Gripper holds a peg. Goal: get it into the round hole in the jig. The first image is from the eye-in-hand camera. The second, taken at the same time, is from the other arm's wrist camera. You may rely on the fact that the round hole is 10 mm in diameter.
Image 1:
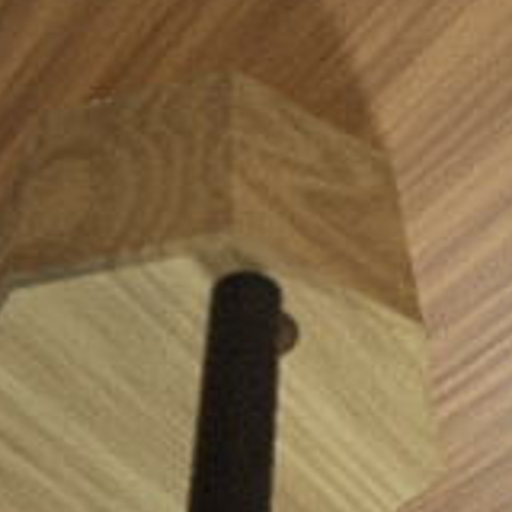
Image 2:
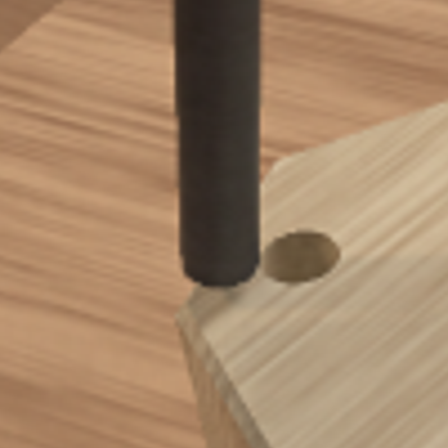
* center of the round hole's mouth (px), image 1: (262, 334)
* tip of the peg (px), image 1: (246, 296)
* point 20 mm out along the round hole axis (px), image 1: (265, 443)
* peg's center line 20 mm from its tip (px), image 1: (236, 425)
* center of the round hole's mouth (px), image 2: (299, 257)
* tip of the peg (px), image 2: (220, 261)
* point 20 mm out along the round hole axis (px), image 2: (277, 125)
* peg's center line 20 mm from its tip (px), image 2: (218, 130)
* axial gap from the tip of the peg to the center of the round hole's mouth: 3.6 mm
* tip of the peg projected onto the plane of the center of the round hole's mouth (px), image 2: (225, 284)
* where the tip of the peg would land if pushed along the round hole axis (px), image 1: (246, 278)

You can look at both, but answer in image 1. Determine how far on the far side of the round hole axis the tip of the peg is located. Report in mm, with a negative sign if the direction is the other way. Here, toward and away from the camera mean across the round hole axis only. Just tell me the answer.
-9.7

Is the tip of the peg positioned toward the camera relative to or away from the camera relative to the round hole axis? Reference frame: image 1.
toward

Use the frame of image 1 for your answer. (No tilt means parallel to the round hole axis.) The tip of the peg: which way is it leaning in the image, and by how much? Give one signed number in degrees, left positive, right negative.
-4°

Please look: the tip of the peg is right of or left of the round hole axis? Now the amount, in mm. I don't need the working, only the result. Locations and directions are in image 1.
2.0 mm left

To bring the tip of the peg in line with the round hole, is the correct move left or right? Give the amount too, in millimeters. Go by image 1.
2.0 mm right

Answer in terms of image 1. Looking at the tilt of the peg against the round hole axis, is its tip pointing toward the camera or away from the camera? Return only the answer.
toward

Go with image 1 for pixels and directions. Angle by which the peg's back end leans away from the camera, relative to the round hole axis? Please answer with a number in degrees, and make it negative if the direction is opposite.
+8
